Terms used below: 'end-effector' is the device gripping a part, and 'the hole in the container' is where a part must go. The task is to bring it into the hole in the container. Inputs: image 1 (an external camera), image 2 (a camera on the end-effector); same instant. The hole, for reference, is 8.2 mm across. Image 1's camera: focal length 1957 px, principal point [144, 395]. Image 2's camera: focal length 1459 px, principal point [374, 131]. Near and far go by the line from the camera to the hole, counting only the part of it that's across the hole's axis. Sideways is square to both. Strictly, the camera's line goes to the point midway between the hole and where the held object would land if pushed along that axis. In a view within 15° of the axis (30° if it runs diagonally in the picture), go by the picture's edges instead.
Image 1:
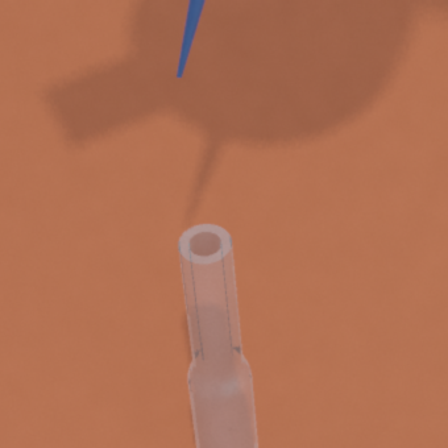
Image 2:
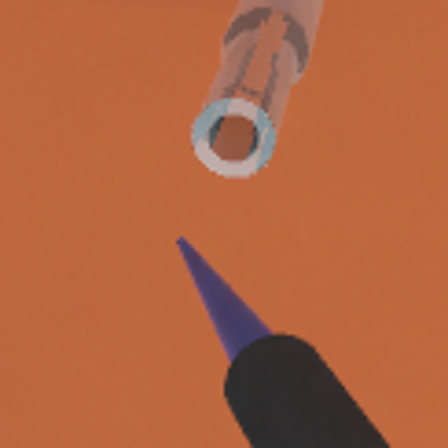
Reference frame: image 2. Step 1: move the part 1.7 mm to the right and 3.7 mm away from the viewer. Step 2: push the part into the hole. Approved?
Not yet. Tilt the part's rear end 17 deg to the left and 11 deg away from the viewer, pivoting on its leading end. Then make that move, and slide it straight in.
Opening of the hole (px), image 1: [205, 243]
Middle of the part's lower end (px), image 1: [179, 76]
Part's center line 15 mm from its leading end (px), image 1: [192, 19]
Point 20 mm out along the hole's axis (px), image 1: [198, 188]
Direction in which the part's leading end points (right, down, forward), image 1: [-0.19, 0.75, 0.63]
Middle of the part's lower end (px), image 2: [181, 242]
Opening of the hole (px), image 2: [233, 138]
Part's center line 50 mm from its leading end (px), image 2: [289, 404]
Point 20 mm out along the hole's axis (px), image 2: [217, 181]
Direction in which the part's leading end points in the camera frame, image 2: [-0.32, -0.23, 0.92]
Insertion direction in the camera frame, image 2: [0.02, -0.31, 0.95]
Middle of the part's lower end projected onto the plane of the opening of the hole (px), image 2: [231, 114]
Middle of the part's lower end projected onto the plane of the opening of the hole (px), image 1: [197, 233]
